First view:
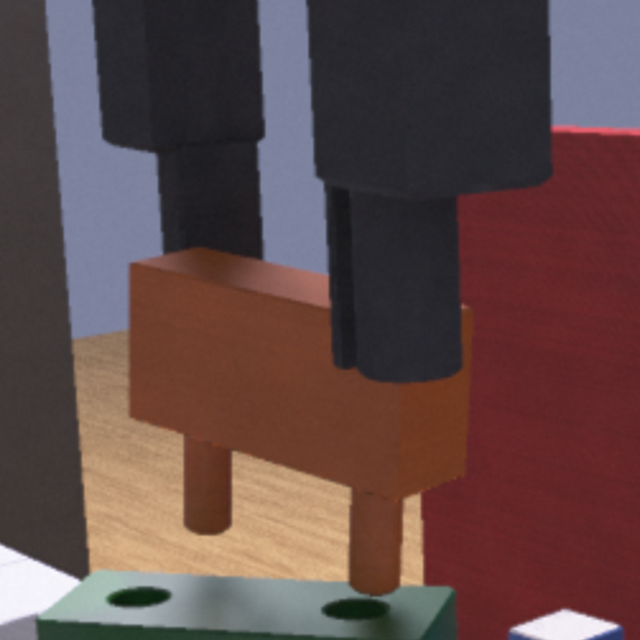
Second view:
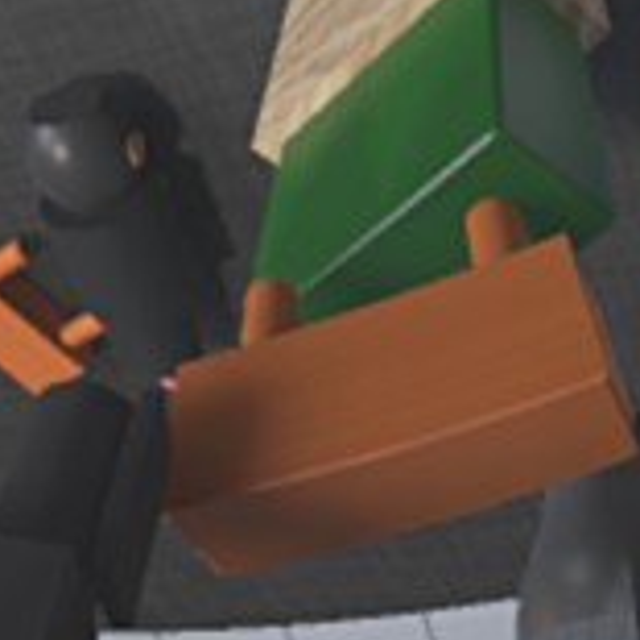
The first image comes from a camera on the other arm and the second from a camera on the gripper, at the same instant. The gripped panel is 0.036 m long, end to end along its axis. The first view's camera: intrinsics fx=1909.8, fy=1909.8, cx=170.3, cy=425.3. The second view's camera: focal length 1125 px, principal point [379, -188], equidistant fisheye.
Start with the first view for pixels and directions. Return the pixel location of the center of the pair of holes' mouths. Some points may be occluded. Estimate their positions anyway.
[245, 603]
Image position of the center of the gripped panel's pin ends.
[287, 557]
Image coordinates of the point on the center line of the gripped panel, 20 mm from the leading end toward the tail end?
[290, 406]
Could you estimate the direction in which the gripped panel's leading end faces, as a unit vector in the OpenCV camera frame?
[0.00, 0.95, 0.31]
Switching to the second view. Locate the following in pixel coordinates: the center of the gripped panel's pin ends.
[381, 258]
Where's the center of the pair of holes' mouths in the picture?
[419, 289]
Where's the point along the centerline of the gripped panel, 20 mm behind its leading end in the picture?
[391, 378]
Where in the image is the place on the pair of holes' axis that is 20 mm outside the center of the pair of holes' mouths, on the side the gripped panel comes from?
[414, 409]
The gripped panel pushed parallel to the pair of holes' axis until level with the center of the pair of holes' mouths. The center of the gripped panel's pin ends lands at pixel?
[382, 239]
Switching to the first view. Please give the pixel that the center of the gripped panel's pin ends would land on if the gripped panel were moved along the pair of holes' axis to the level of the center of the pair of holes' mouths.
[288, 582]
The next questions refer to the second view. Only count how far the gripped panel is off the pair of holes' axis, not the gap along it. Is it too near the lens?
Yes
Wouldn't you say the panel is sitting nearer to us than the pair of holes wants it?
Yes
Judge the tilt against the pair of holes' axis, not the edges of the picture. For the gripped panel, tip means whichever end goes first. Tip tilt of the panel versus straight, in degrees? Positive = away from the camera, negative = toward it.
+2°
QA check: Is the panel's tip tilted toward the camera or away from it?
The tip is tilted 2° away from the camera.
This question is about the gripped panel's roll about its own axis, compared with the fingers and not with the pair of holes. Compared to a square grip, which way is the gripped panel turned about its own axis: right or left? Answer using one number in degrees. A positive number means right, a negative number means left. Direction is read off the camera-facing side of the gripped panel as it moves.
-25
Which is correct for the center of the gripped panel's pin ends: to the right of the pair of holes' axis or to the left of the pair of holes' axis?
Left
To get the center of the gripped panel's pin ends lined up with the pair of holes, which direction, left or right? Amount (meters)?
0.005 m right
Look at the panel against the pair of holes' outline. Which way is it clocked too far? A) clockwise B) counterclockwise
A
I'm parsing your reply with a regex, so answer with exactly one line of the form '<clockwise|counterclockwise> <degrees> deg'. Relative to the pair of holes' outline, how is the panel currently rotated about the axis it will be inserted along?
clockwise 25 deg
